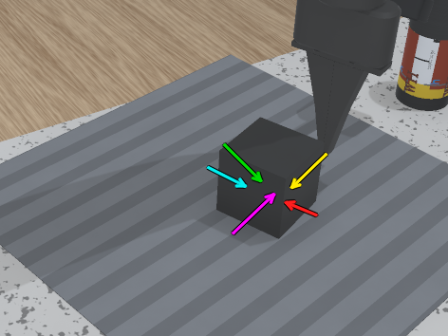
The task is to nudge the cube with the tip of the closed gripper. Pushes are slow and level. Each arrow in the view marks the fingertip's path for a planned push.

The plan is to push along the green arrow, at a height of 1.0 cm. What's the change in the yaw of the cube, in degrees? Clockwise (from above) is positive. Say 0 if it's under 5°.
8
